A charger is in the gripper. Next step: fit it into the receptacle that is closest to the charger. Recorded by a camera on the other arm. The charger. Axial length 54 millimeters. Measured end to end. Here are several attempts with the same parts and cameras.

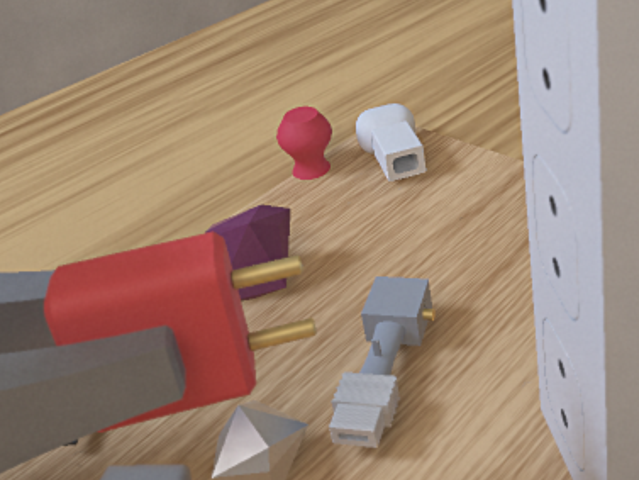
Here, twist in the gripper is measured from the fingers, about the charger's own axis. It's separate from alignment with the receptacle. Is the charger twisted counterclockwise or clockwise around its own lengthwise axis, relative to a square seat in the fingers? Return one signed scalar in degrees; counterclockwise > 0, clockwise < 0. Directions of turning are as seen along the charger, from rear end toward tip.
0
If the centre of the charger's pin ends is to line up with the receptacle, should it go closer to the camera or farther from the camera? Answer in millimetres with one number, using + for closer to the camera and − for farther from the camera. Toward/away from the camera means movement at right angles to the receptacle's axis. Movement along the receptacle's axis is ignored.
0
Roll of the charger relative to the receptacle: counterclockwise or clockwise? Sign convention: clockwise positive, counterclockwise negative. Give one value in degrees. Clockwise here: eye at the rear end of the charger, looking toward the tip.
0
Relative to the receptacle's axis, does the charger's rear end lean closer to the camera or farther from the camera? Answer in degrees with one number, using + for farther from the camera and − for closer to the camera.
0
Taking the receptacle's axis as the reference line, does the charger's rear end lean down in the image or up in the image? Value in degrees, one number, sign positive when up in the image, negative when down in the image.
0
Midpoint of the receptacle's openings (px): (554, 237)
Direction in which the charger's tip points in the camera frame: [0.97, -0.20, 0.16]

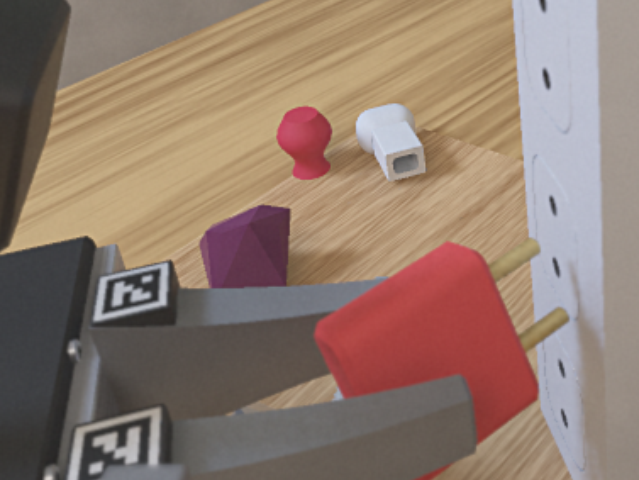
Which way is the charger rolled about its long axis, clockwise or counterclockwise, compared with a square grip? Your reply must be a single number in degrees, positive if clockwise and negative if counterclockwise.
-19
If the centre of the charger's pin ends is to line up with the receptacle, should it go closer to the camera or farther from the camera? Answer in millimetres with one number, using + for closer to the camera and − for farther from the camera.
-8
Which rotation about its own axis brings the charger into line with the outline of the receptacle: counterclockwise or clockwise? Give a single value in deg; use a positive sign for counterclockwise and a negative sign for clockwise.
-20
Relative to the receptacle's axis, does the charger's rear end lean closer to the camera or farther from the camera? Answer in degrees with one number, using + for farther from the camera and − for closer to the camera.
-12
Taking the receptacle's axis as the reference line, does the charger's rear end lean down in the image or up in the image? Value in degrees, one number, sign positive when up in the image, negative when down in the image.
-18
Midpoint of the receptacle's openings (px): (554, 237)
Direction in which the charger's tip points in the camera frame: [0.80, -0.43, 0.41]

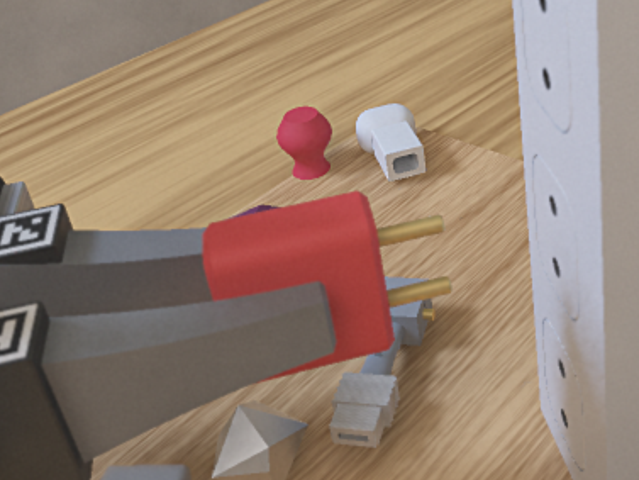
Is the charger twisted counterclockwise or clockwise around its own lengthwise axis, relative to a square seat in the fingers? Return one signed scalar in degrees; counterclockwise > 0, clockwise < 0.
0
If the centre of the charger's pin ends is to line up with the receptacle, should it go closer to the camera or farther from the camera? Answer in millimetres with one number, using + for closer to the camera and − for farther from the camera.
-2
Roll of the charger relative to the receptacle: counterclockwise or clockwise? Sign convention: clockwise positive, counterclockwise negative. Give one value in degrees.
2
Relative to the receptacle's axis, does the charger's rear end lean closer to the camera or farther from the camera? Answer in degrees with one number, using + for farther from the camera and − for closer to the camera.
0
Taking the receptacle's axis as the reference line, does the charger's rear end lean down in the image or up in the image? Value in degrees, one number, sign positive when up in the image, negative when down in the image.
0
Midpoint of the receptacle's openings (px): (554, 237)
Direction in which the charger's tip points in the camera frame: [0.97, -0.20, 0.16]

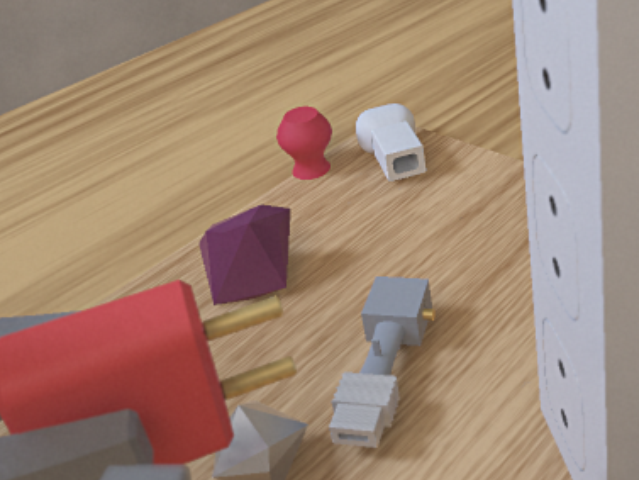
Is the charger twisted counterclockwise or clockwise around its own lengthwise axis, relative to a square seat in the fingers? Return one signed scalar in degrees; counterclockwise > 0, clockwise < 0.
0
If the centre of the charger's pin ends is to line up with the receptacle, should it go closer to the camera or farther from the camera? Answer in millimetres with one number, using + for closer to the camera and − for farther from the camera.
-16
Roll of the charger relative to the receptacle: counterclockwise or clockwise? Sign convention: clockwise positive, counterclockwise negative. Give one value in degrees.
7
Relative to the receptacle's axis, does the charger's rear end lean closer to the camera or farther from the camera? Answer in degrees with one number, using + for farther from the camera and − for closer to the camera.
-7
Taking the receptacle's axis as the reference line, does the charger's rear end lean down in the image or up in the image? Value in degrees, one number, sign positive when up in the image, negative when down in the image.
-6
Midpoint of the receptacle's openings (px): (554, 237)
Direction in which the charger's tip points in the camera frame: [0.92, -0.26, 0.29]

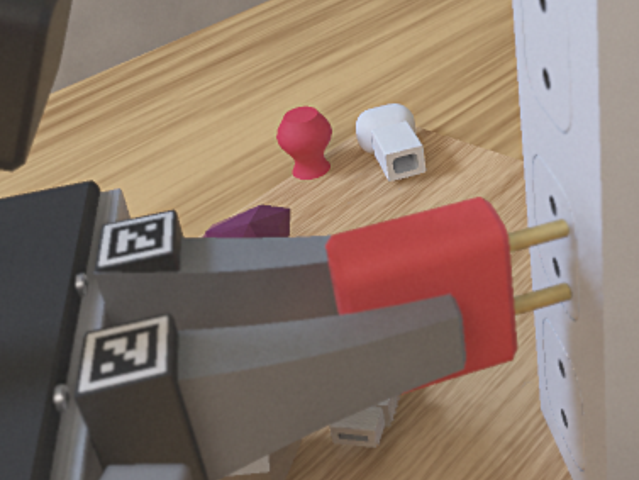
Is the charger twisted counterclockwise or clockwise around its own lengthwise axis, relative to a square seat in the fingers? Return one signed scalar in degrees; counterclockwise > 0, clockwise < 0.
0
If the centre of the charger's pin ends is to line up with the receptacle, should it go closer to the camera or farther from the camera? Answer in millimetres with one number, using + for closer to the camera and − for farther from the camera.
-11
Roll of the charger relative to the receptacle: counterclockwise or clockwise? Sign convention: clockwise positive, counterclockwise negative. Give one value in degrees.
1
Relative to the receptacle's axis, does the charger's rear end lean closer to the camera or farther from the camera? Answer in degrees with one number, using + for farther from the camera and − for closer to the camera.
-2
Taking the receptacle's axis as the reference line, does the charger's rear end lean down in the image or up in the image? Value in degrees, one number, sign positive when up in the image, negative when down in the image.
-2
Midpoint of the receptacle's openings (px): (554, 237)
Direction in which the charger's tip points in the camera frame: [0.95, -0.22, 0.21]

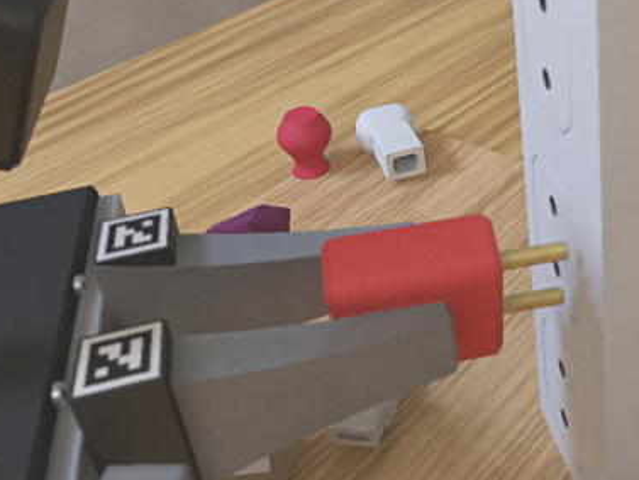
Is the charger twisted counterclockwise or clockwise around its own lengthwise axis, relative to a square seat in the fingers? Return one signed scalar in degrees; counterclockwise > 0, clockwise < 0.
-18
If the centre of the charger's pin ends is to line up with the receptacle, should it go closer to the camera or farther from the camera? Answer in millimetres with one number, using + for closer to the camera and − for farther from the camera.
-11
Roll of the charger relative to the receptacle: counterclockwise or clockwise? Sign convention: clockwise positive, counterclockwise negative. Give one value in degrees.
18
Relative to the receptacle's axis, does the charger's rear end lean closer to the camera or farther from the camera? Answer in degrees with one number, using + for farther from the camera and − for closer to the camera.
4
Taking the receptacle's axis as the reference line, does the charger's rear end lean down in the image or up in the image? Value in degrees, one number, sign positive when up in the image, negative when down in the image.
4
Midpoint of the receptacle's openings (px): (554, 237)
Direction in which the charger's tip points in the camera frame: [0.98, -0.15, 0.08]

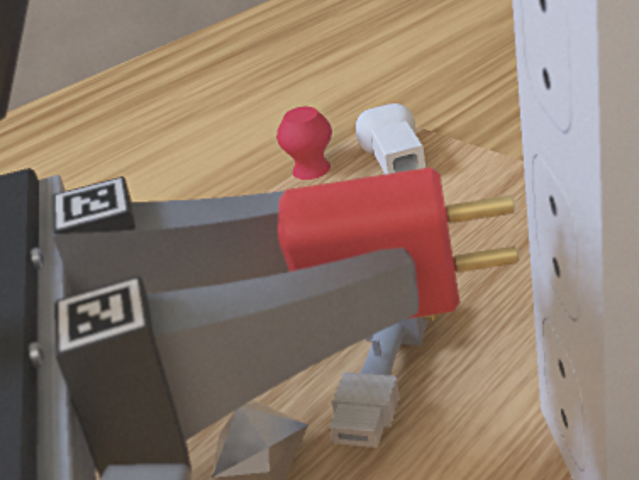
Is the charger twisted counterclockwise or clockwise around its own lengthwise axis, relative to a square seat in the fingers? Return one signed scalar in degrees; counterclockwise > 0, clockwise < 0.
-13
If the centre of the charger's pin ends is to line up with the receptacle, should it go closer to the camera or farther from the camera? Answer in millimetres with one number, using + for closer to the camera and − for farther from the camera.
-3
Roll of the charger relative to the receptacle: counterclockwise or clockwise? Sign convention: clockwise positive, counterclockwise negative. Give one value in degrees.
13
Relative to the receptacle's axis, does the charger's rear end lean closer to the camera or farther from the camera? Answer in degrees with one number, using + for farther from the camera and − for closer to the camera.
8
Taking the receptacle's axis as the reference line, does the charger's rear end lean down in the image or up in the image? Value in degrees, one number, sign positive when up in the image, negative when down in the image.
4
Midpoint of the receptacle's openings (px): (554, 237)
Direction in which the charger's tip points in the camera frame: [0.99, -0.15, 0.01]

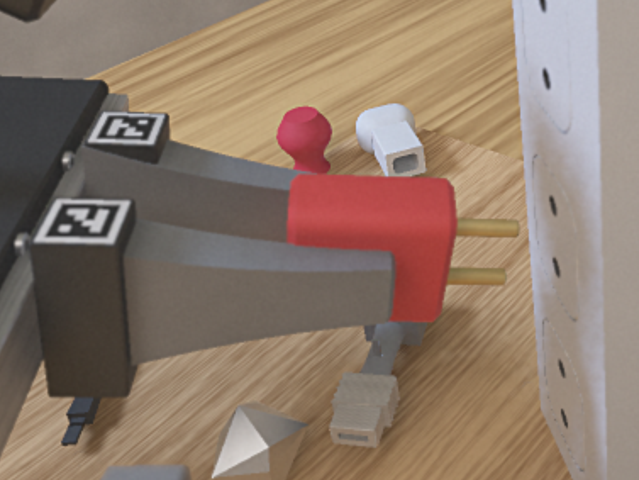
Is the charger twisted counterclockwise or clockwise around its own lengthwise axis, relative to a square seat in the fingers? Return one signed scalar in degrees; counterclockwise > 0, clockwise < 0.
-15
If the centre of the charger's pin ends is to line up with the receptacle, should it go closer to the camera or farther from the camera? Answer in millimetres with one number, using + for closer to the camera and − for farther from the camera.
1
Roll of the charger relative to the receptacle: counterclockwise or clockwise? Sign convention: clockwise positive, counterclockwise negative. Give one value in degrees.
15
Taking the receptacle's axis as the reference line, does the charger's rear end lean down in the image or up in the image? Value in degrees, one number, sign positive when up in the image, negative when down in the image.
14
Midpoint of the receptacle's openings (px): (554, 237)
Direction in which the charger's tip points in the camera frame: [0.99, 0.04, 0.12]
